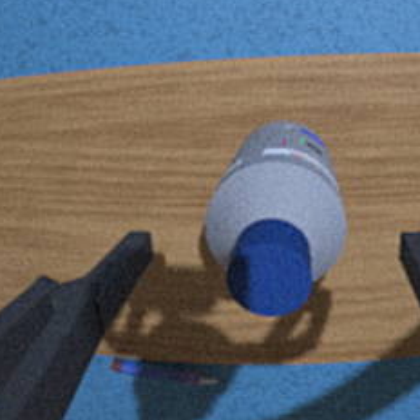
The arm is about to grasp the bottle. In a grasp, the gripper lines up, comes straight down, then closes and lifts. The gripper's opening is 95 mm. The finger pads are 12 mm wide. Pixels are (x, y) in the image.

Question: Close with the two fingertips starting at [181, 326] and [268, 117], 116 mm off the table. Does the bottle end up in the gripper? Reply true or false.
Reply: false
